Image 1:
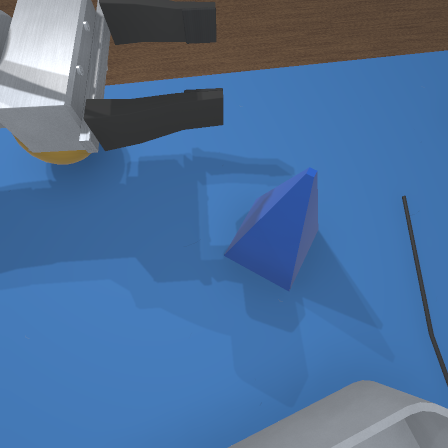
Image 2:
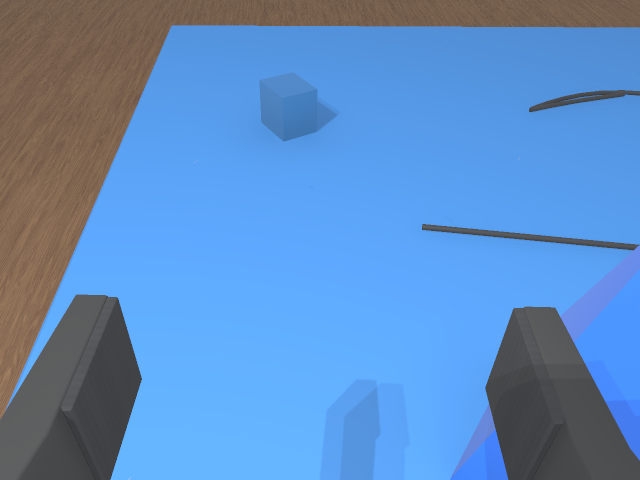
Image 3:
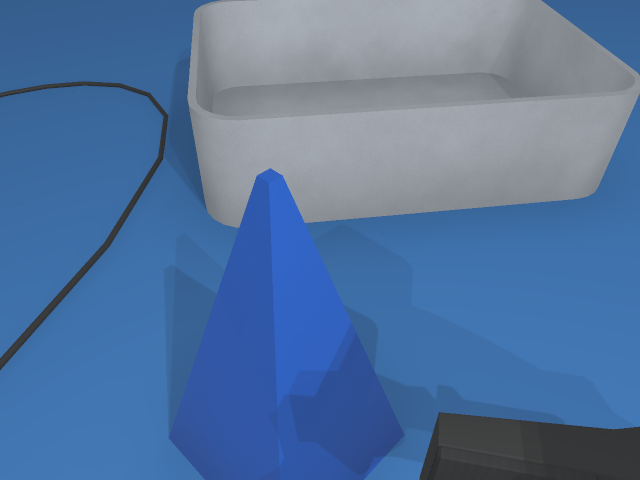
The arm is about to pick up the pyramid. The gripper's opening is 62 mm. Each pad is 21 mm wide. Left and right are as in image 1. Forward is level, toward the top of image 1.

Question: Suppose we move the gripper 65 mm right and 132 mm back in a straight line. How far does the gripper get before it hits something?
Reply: About 116 mm
